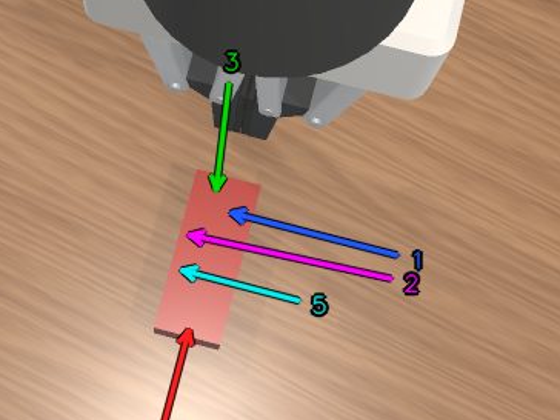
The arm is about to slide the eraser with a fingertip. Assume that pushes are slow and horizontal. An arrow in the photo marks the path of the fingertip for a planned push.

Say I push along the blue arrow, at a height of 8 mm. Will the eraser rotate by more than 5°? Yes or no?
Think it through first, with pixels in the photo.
The push goes from [396, 255] to [231, 212].
In the photo, it goes mostly left.
The center of mass is at [207, 259].
The push's line passes above the center of mass.
Pushing left, above the center of mass, turns it counterclockwise.
Answer: Yes
